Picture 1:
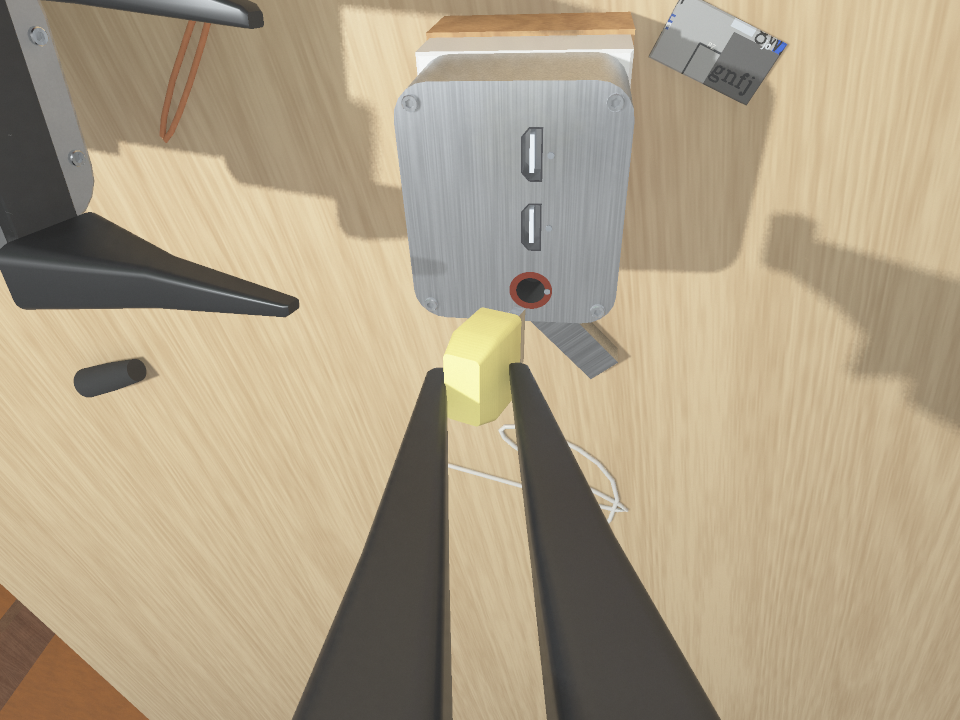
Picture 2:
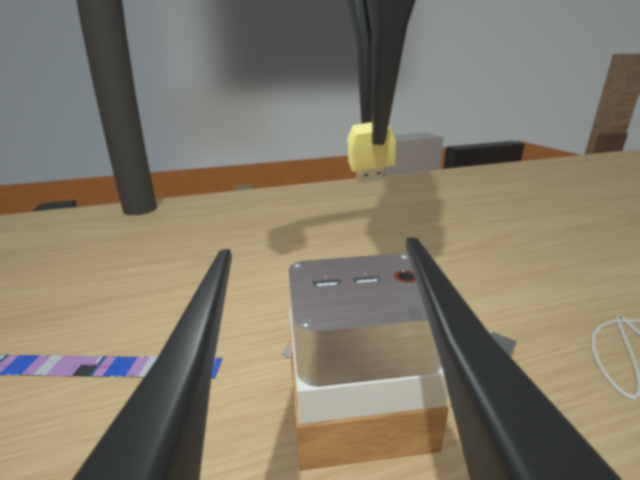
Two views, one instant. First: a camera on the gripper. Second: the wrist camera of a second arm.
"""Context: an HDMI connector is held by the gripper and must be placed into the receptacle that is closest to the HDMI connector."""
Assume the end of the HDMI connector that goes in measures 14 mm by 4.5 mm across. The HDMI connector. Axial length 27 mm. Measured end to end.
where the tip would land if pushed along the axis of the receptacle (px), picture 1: [533, 227]
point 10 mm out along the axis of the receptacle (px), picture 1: [528, 242]
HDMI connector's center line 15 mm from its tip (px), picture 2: [371, 152]
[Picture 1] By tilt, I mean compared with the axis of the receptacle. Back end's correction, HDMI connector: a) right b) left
a
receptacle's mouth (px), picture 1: [531, 227]
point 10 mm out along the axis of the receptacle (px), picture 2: [367, 263]
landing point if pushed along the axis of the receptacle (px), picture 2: [366, 278]
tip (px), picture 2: [371, 178]
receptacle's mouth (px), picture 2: [367, 279]
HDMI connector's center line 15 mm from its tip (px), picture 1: [488, 362]
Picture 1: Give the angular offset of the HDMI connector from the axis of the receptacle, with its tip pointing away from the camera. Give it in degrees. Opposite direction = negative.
4
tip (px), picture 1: [516, 333]
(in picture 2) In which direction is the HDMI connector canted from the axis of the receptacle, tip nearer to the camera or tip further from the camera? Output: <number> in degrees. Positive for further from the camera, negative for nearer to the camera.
19
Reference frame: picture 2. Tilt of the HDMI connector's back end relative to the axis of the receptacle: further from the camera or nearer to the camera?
nearer
